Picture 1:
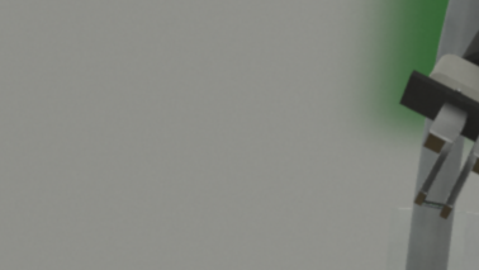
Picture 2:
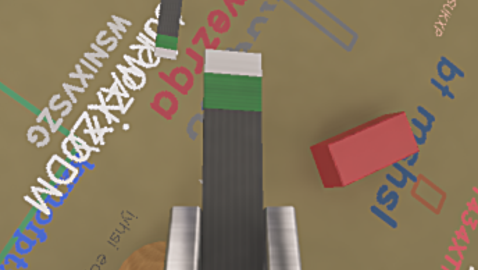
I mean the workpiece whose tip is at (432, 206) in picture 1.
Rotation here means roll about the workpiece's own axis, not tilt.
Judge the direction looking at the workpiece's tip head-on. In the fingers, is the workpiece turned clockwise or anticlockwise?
anticlockwise
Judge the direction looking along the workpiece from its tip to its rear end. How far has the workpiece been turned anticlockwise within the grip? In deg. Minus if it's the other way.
17
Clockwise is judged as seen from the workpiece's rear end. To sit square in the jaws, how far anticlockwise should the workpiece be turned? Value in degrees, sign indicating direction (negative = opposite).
17
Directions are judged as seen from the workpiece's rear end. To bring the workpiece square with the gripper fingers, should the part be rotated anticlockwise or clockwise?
anticlockwise
